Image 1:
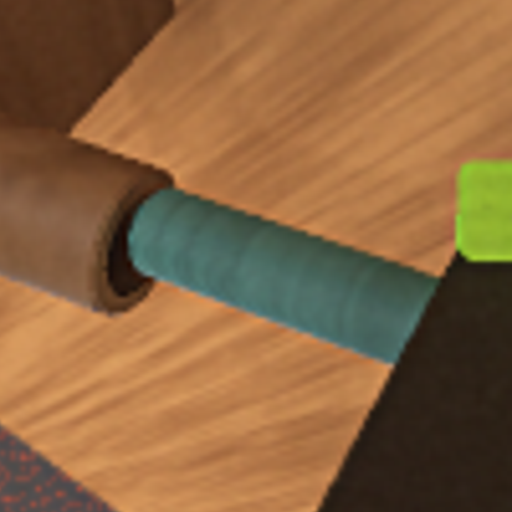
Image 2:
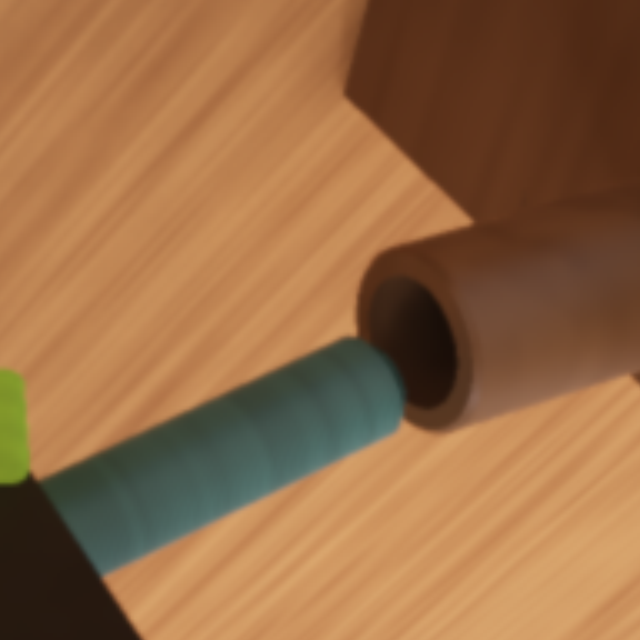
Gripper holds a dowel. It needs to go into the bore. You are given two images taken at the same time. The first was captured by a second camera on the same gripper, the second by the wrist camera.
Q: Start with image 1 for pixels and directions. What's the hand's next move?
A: Tilt the dowel's rear end 8° to the far side, pivoting on its tip. Move the dowel 1.5 mm toward the bottom of the picture and 2.4 mm to the far side. Then slide it straight in.
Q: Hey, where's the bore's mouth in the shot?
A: (139, 243)
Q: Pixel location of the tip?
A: (150, 227)
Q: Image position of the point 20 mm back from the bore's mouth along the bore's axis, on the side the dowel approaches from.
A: (364, 324)
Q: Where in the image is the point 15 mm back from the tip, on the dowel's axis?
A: (309, 283)
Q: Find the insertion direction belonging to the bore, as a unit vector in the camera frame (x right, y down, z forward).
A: [-0.92, -0.30, 0.24]
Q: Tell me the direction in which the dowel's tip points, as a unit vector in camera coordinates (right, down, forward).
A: [-0.89, -0.27, 0.37]
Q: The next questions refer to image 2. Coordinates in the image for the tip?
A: (380, 379)
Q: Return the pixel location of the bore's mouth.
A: (411, 342)
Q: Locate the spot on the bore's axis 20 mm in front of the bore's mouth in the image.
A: (136, 426)
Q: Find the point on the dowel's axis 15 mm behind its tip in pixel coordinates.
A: (185, 473)
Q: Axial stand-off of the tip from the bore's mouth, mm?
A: 1.6 mm
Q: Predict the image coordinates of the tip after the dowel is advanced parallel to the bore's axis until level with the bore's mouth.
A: (400, 373)
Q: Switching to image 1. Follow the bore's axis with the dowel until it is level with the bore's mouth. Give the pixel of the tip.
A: (133, 221)
